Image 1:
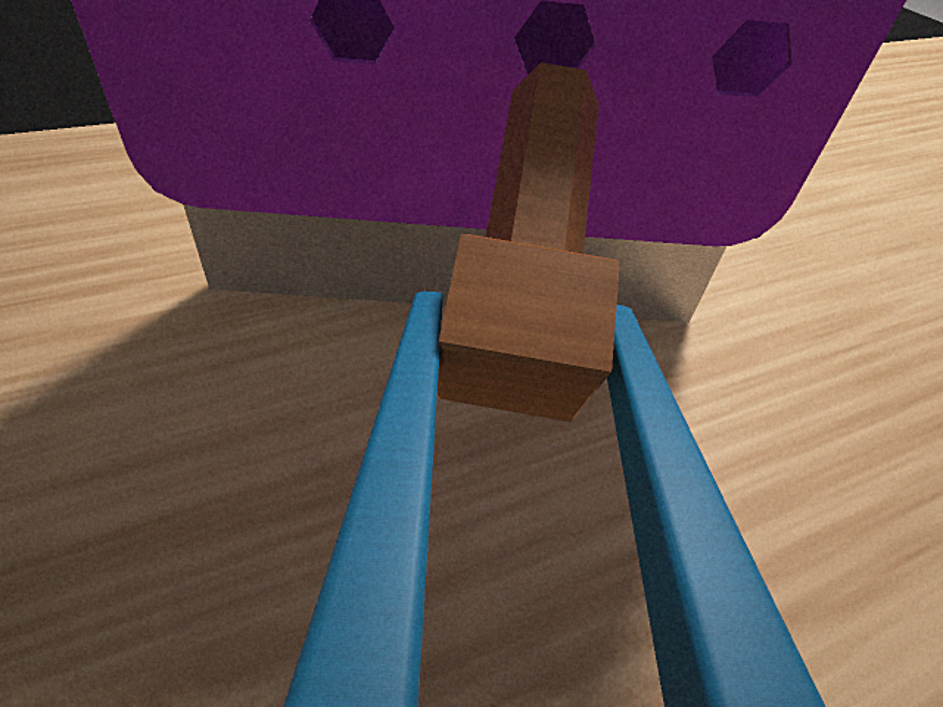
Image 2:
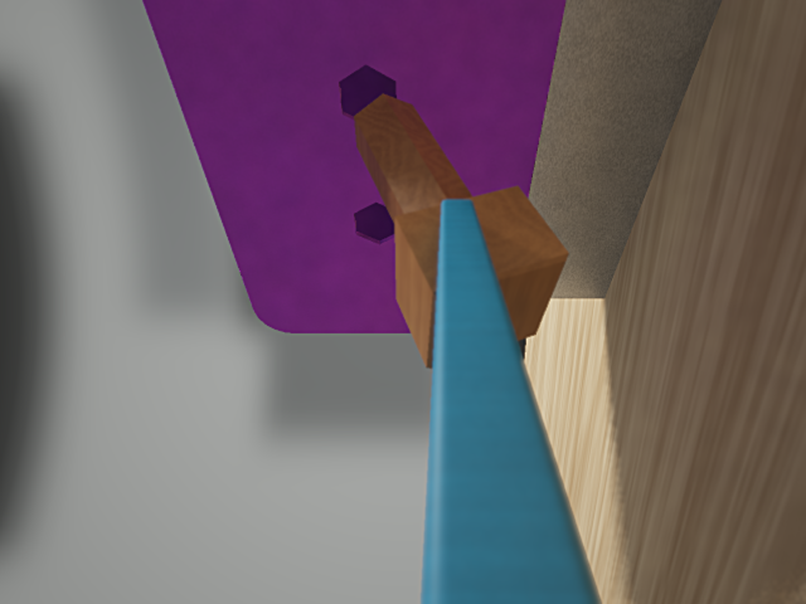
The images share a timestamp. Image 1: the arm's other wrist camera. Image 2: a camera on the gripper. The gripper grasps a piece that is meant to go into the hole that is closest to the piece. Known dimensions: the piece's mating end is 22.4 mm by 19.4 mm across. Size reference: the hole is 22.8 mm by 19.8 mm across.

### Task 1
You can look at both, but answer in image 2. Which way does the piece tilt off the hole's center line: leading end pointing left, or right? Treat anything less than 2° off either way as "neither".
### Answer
Left
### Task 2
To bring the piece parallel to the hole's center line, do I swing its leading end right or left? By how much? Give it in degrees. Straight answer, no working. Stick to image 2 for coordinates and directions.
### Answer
Right, 22°
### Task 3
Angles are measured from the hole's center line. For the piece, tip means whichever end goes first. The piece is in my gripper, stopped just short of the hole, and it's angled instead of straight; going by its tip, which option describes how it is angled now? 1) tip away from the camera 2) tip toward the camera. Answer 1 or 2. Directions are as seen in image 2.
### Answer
2
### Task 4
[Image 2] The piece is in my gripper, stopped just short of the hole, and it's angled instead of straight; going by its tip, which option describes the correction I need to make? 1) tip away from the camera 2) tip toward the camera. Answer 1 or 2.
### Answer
1
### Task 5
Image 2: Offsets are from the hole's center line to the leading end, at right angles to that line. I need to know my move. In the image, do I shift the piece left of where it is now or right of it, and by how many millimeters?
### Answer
Left of it, 6 mm
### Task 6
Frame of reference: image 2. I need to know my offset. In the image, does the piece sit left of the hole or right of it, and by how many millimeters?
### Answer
Right of it, 6 mm
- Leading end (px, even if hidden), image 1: (556, 93)
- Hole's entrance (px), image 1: (555, 42)
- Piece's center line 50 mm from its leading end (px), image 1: (532, 257)
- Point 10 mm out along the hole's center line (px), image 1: (558, 56)
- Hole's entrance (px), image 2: (368, 98)
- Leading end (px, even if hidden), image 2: (382, 123)
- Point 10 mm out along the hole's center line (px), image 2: (366, 111)
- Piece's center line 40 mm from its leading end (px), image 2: (427, 203)
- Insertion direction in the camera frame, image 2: [0.02, -0.72, 0.69]
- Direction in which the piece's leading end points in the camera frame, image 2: [-0.34, -0.76, 0.56]
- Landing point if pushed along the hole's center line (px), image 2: (385, 98)
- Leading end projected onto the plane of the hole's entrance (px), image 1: (550, 65)
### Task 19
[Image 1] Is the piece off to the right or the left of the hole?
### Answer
It's off to the left.
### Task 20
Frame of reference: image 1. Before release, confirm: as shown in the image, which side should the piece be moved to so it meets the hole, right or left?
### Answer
Right
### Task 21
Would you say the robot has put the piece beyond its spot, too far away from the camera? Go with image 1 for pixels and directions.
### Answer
Yes
